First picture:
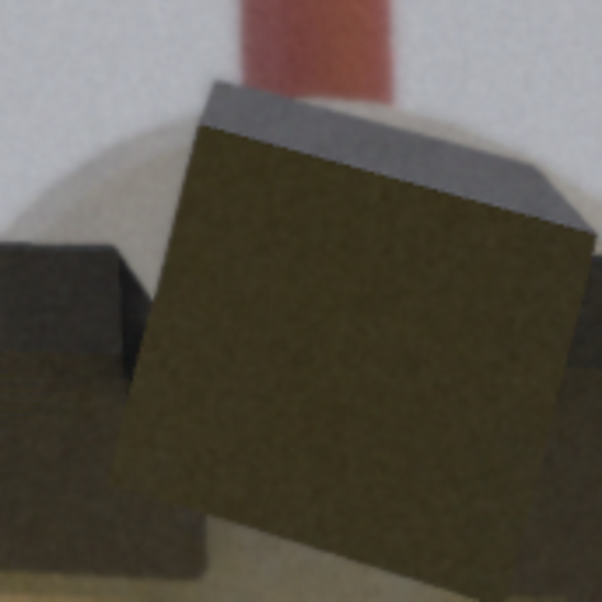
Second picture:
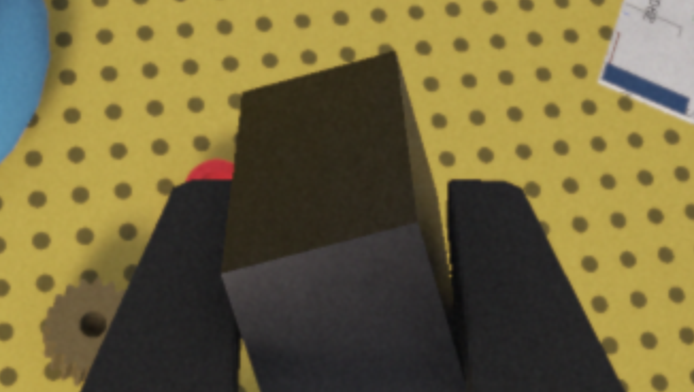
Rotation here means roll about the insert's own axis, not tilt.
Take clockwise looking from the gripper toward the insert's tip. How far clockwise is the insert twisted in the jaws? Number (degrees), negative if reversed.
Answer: -16

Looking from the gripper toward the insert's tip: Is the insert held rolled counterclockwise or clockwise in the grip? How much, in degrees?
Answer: 16 degrees counterclockwise

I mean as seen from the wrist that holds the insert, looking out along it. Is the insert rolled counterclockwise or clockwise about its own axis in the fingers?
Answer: counterclockwise

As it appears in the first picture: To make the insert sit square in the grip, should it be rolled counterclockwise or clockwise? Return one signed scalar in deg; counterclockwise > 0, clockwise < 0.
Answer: 16
